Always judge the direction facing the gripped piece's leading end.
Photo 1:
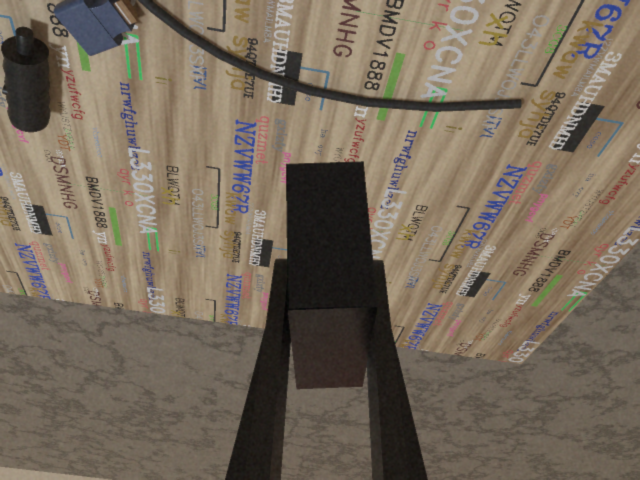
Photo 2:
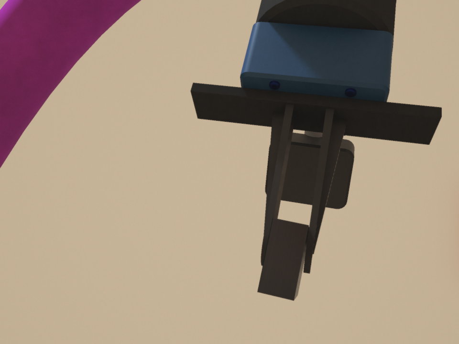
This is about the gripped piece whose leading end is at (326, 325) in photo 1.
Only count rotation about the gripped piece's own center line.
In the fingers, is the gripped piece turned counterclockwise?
No

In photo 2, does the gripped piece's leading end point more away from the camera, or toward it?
Toward
